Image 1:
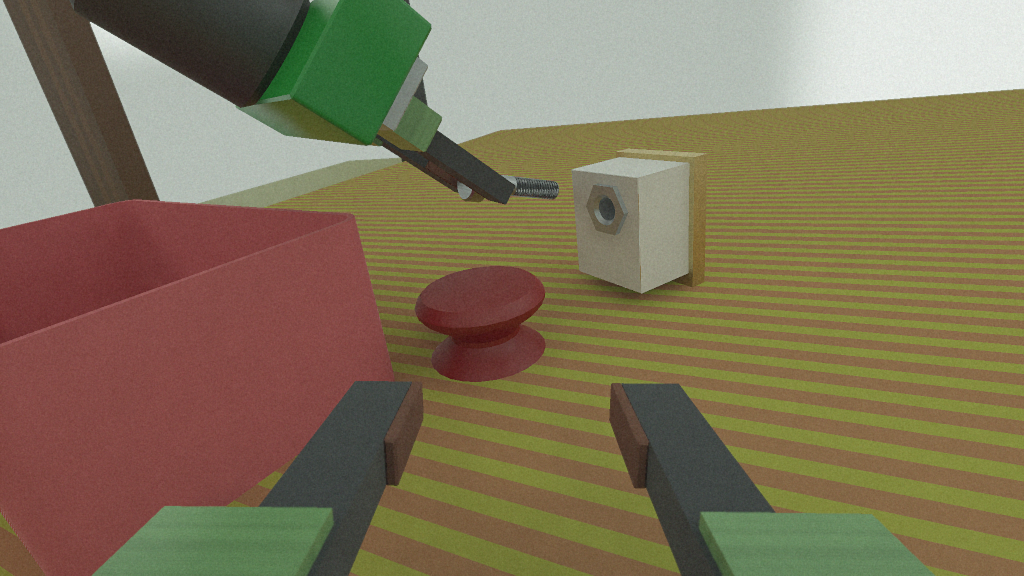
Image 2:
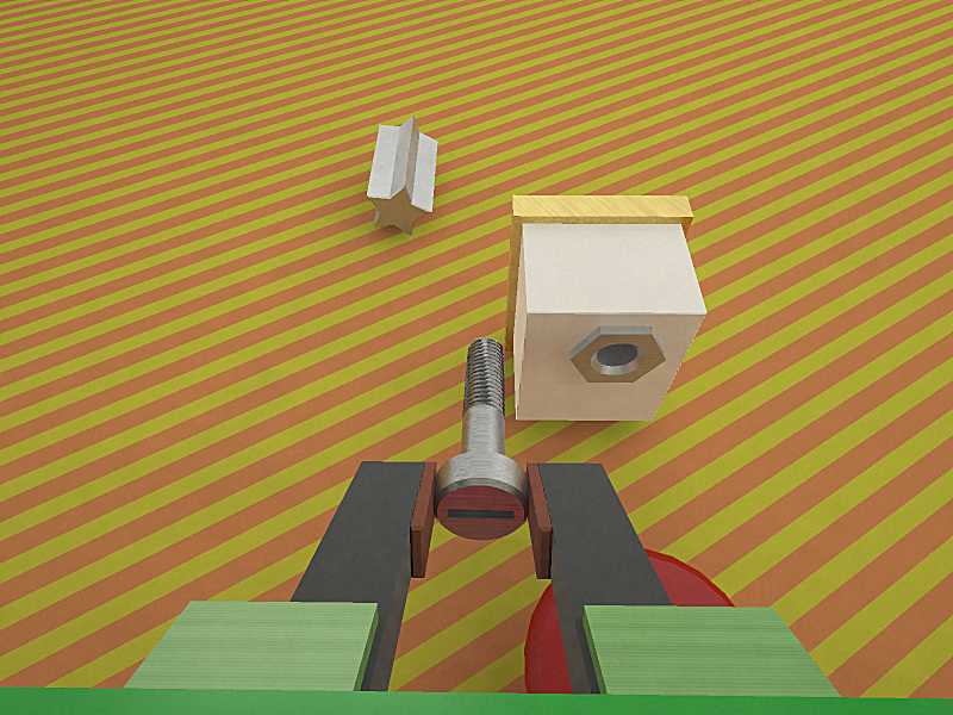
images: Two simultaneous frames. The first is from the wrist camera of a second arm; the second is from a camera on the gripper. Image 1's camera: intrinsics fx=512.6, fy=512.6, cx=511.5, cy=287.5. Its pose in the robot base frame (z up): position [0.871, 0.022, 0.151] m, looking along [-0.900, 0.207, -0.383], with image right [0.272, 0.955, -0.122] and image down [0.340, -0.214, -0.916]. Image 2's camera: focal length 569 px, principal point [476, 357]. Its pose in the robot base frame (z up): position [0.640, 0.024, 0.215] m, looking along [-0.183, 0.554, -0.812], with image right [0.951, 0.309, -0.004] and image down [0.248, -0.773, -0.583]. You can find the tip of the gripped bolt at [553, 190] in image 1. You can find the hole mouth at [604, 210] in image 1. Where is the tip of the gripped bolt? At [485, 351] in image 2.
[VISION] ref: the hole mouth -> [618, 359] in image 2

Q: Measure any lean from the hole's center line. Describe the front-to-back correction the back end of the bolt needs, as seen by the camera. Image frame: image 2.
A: Leaning away from the camera
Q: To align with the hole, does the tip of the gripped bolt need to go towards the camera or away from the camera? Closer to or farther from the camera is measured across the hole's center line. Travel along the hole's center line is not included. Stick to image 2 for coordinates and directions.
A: Away
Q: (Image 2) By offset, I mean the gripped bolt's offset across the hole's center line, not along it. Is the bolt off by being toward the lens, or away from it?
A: Toward the lens, 11.3 mm.
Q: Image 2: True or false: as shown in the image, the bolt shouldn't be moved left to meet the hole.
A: True
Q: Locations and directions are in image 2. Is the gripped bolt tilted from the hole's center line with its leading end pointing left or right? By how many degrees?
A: Left, 1.5°
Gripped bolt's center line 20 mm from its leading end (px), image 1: [522, 187]
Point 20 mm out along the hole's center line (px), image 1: [571, 220]
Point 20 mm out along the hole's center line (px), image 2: [628, 423]
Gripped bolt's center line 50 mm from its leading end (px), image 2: [481, 500]
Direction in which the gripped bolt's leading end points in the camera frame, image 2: [0.03, -0.61, 0.80]
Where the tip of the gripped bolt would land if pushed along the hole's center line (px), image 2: [485, 346]
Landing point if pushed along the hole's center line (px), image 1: [556, 189]
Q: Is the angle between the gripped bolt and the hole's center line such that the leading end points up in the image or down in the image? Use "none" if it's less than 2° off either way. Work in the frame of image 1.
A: Down
